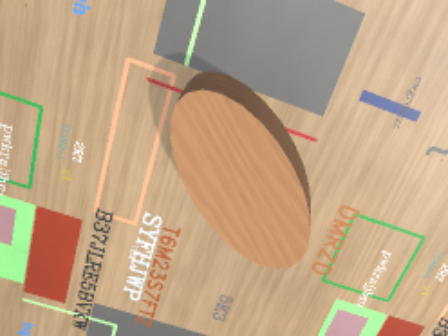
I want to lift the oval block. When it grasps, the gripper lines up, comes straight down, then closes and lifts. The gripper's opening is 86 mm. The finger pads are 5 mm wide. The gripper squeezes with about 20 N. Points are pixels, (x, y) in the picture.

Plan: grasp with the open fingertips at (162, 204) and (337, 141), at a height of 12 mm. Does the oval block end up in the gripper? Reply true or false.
true
